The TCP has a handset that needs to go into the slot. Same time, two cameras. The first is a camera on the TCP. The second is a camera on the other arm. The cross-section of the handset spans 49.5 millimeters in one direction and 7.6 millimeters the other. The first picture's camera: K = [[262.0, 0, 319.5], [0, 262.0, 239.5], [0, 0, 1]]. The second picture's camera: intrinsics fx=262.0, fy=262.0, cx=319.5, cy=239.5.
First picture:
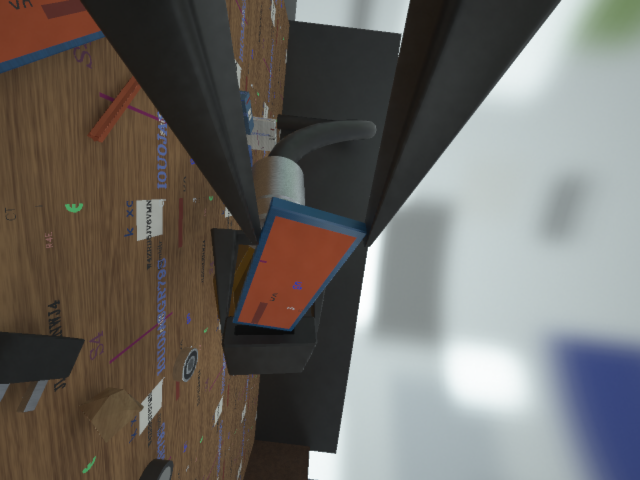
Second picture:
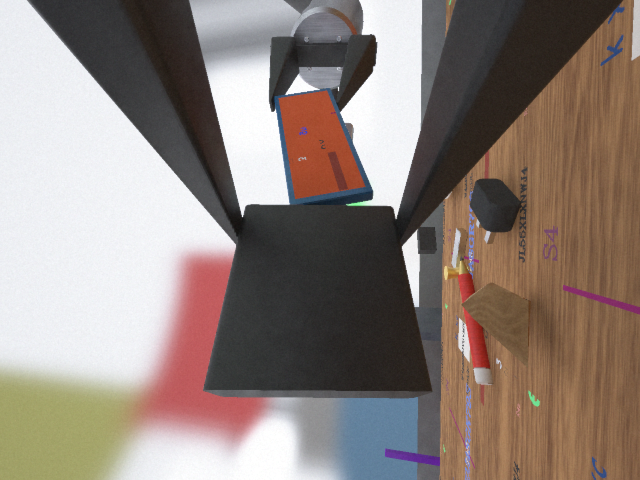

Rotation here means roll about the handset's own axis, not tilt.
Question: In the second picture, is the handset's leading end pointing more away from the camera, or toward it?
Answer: toward
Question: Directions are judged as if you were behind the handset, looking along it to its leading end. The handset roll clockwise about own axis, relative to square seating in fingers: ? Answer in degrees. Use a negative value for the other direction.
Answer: 0
